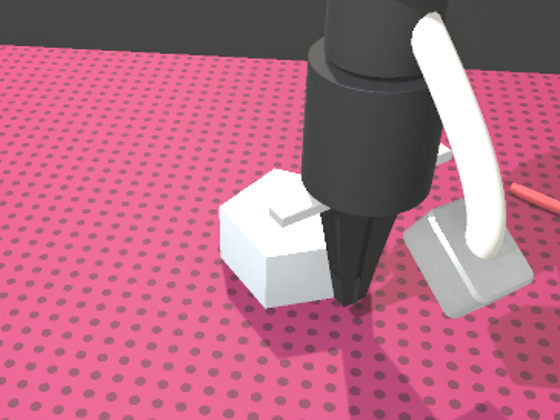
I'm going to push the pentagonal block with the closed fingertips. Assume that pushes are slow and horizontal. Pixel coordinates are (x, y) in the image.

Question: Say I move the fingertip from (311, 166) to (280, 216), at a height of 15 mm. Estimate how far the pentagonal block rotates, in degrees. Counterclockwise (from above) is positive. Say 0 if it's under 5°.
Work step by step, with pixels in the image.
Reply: In the image, it goes mostly down.
The center of mass is at (293, 236). Projected to the push's height, it's at (292, 242).
The push's line passes left of the center of mass.
Pushing down, left of the center of mass, turns it counterclockwise.
Answer: 18
